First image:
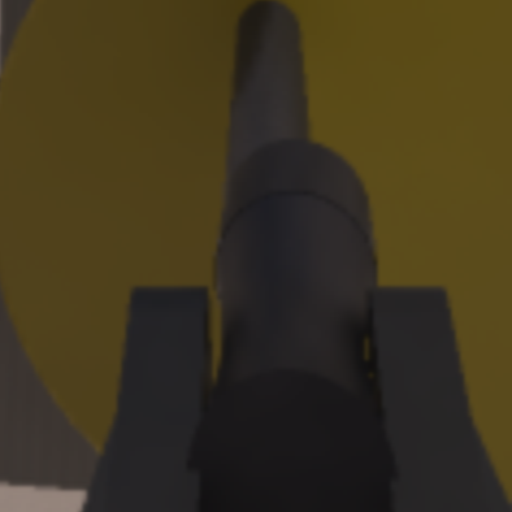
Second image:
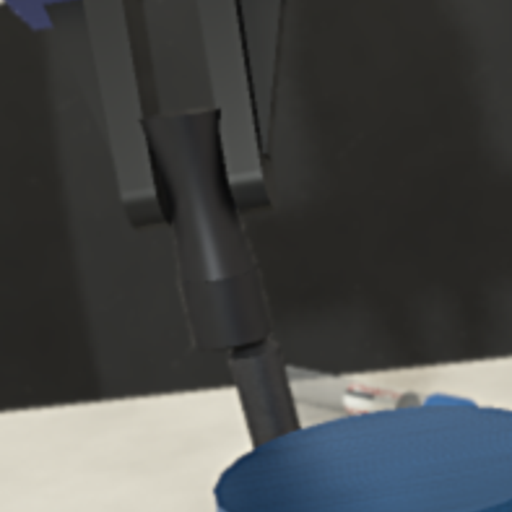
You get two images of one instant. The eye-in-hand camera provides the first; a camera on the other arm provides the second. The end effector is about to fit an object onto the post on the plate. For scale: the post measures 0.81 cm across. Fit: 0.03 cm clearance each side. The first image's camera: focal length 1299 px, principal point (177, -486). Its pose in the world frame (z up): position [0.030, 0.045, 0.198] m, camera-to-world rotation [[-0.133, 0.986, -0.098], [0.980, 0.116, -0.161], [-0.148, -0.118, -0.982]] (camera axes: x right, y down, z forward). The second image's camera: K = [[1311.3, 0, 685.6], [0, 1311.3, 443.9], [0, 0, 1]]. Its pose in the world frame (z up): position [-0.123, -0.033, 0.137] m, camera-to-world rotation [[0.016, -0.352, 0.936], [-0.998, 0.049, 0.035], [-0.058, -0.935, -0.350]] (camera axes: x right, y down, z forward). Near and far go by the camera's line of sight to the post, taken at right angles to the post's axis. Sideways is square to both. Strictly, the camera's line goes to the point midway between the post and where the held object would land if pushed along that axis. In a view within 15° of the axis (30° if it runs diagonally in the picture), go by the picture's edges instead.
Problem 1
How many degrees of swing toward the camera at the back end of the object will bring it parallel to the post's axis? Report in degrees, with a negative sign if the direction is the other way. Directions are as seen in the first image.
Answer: 1
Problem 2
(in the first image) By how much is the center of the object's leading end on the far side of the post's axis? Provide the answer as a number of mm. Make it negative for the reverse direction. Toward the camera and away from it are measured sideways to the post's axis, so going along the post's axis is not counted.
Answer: -1.1
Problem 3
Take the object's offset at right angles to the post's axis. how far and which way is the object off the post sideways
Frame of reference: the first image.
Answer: 2.2 mm right
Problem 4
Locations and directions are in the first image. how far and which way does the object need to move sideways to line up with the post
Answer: 2.2 mm left
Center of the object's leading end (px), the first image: (296, 214)
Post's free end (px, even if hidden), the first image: (270, 223)
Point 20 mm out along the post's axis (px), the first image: (271, 348)
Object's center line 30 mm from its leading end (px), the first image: (292, 430)
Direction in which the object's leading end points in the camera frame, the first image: [0.10, 0.10, 0.99]
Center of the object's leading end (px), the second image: (234, 339)
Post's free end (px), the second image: (251, 340)
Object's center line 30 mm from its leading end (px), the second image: (188, 146)
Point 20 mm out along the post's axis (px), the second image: (217, 216)
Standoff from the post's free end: 0.9 mm
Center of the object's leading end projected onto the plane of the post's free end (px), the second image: (235, 345)
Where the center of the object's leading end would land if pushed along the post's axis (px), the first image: (296, 209)
